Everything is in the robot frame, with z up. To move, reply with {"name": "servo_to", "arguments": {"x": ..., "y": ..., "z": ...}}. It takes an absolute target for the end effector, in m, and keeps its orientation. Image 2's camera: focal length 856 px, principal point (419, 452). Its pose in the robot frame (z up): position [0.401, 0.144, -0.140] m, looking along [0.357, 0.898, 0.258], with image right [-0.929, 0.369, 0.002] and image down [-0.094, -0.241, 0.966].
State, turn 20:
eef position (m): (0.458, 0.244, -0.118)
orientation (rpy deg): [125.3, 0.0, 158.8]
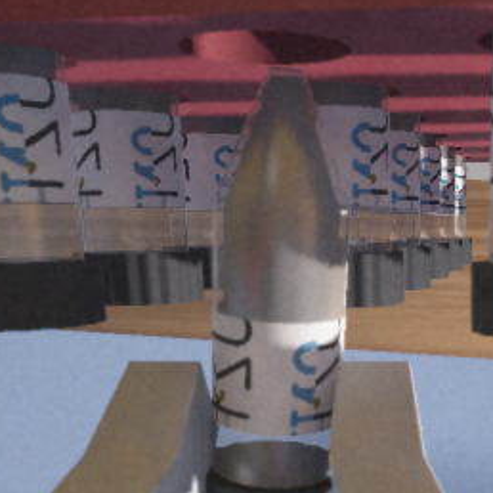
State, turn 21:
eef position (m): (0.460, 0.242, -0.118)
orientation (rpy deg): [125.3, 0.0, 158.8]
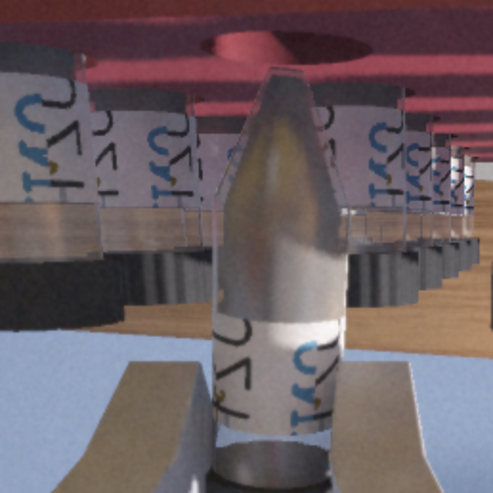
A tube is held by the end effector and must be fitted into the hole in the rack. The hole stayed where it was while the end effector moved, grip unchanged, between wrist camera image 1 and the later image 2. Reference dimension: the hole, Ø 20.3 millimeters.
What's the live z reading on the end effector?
-0.118 m
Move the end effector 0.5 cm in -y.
{"name": "servo_to", "arguments": {"x": 0.460, "y": 0.237, "z": -0.118}}
